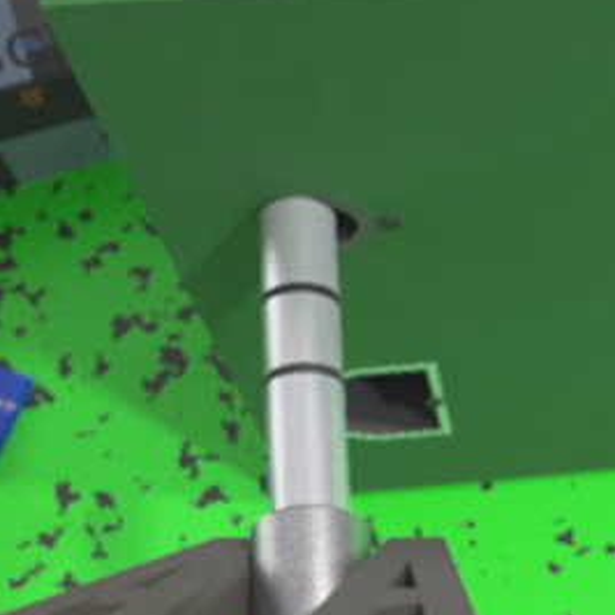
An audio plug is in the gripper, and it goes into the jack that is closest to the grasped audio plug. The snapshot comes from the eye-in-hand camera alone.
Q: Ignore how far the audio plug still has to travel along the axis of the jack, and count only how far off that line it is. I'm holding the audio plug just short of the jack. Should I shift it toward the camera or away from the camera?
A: I should shift it away from the camera.
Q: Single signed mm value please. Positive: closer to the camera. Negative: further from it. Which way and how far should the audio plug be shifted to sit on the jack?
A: -3.1
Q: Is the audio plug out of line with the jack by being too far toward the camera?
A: Yes
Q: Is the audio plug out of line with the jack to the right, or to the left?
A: left
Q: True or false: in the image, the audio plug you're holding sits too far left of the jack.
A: True
